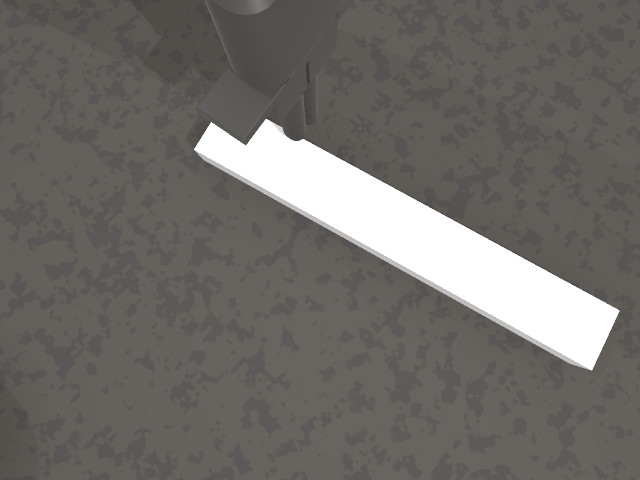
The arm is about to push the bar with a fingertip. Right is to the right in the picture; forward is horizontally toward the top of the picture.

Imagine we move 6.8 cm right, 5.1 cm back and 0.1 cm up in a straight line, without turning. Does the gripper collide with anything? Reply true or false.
false
